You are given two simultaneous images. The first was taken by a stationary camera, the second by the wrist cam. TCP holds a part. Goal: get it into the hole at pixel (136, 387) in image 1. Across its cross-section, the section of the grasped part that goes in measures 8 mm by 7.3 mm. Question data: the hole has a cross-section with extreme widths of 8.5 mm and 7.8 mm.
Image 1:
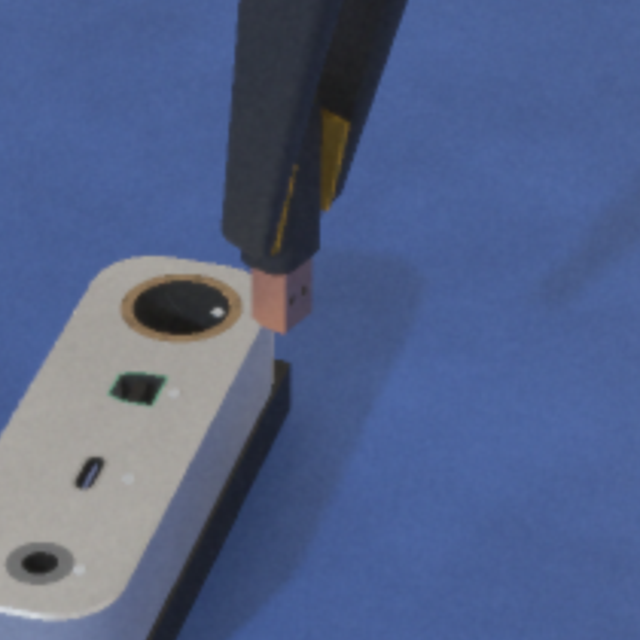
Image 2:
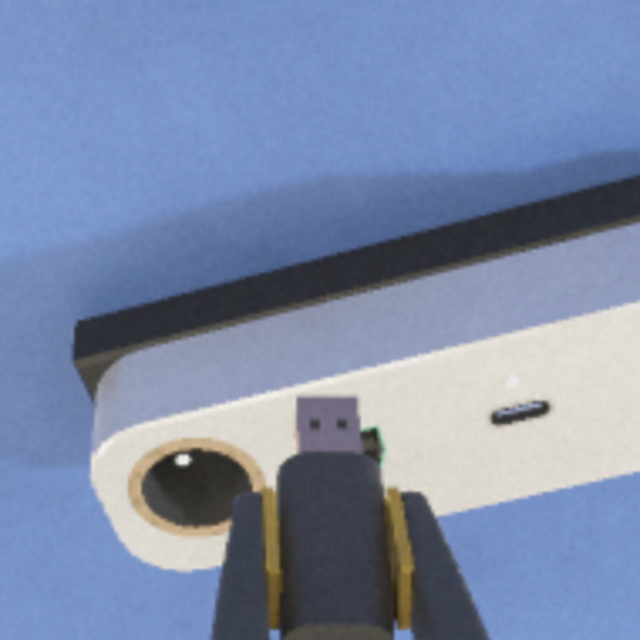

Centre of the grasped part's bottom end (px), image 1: (279, 317)
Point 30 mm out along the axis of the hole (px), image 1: (131, 236)
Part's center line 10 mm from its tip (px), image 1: (280, 265)
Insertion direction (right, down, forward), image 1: [0.02, 0.74, 0.68]
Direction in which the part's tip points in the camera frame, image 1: [0.00, 0.75, 0.66]
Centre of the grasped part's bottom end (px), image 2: (325, 415)
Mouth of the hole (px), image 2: (355, 451)
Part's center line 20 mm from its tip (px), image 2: (331, 525)
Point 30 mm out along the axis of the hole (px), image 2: (370, 601)
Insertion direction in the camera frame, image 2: [-0.02, -0.67, 0.74]
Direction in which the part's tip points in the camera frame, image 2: [0.01, -0.67, 0.74]
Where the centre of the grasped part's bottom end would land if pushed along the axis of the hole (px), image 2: (317, 323)
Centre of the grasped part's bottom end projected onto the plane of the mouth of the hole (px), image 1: (279, 415)

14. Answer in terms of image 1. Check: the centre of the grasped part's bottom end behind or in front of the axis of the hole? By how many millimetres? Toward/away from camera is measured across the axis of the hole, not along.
8.8 mm in front

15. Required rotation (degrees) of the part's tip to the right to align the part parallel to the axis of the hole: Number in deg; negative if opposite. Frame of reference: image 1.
+0.8

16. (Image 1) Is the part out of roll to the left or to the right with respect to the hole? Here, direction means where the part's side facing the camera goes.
Left

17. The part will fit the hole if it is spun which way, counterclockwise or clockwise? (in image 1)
counterclockwise

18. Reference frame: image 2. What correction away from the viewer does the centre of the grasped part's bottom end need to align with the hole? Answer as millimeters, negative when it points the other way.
+25.3

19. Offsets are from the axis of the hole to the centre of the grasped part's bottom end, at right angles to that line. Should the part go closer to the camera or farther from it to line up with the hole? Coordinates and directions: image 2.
Farther
